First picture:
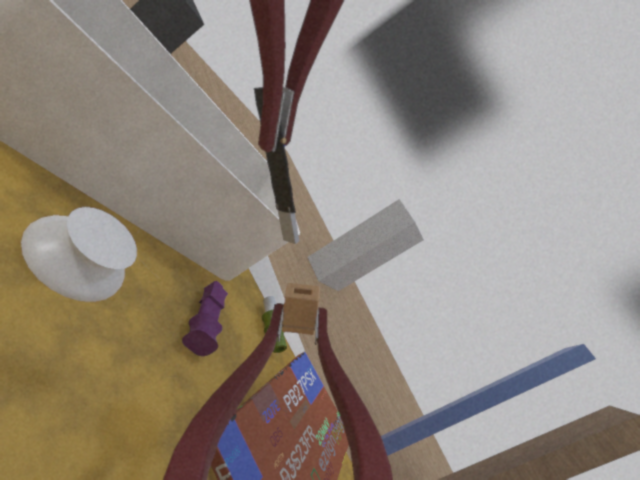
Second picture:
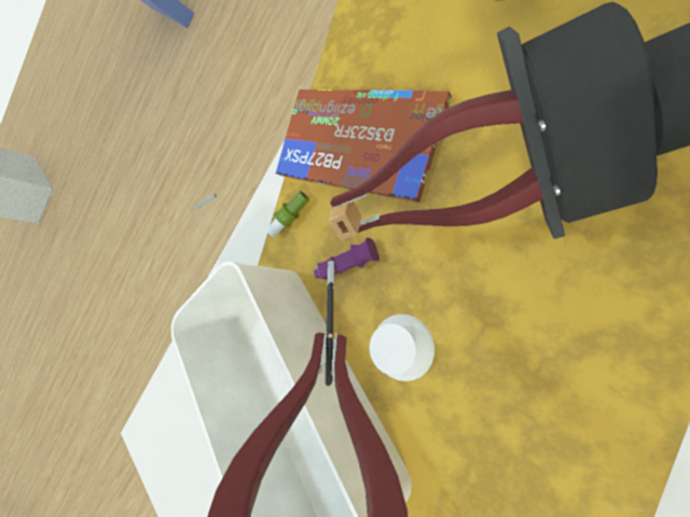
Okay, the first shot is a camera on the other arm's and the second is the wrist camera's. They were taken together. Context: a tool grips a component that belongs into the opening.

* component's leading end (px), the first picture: [291, 241]
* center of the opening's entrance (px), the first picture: [302, 291]
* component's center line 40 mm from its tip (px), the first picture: [276, 159]
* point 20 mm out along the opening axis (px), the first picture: [306, 256]
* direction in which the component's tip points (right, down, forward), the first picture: [0.11, 0.84, 0.53]
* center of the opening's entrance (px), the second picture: [343, 227]
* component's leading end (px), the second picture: [330, 265]
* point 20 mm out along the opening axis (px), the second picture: [337, 247]
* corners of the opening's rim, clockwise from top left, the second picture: [336, 223], [342, 220], [349, 232], [343, 234]
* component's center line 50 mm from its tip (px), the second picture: [329, 344]
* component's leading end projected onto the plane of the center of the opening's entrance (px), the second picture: [336, 242]
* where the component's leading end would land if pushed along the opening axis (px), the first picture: [288, 278]
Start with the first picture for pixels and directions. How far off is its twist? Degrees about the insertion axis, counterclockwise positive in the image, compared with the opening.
-34
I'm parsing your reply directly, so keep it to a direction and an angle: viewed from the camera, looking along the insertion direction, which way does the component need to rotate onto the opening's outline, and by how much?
counterclockwise 34°
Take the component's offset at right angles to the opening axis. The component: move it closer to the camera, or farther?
Closer
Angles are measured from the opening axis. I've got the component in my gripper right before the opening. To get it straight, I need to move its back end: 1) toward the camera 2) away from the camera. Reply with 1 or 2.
2
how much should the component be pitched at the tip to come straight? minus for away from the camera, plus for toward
+3°
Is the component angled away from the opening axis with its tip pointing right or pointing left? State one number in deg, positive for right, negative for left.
13
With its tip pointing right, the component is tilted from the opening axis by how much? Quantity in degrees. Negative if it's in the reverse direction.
13
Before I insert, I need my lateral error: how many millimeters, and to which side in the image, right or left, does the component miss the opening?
7.8 mm, left
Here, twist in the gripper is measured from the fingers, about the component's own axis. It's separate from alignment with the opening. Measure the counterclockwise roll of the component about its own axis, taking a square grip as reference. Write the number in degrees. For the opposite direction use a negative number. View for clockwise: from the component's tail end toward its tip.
0
